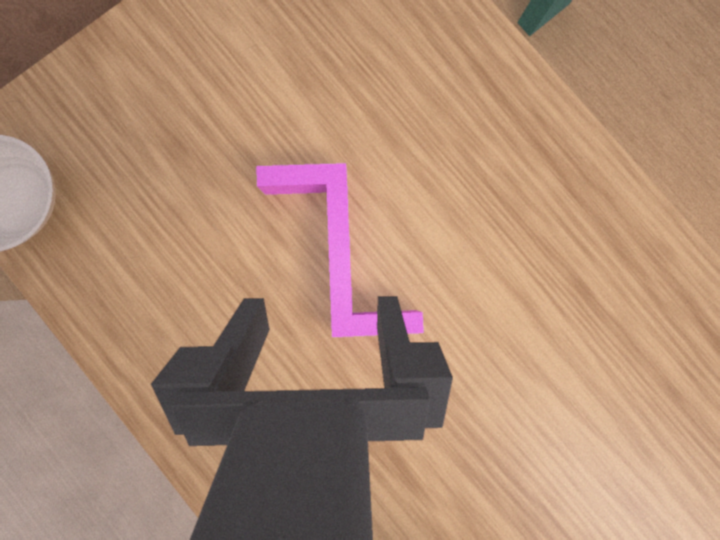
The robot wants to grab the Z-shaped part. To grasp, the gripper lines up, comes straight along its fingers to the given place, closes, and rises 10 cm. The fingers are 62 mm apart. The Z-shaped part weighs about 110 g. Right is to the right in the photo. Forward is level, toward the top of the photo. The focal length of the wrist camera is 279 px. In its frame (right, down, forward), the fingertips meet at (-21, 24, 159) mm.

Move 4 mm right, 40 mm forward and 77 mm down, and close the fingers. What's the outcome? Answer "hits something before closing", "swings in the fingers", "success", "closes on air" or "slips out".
closes on air

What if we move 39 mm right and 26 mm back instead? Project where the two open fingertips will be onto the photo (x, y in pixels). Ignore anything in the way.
(336, 358) and (444, 355)

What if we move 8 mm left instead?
(253, 312) and (362, 310)
